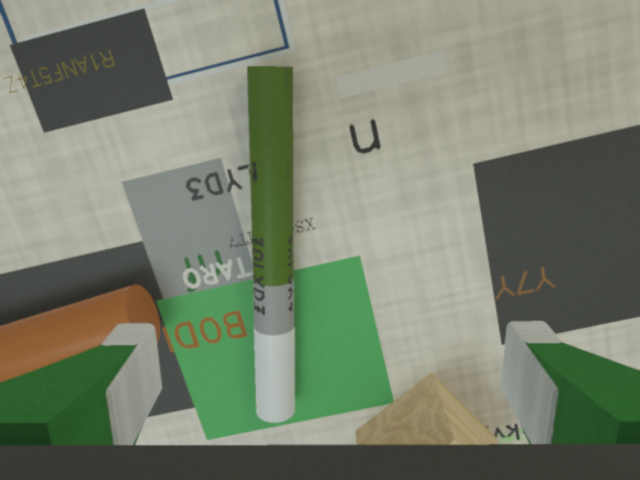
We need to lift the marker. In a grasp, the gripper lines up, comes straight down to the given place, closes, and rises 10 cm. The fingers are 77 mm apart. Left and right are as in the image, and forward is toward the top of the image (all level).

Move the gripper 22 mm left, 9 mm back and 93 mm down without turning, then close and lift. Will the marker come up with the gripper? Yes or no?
Yes

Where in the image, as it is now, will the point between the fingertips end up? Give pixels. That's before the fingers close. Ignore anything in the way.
[273, 256]
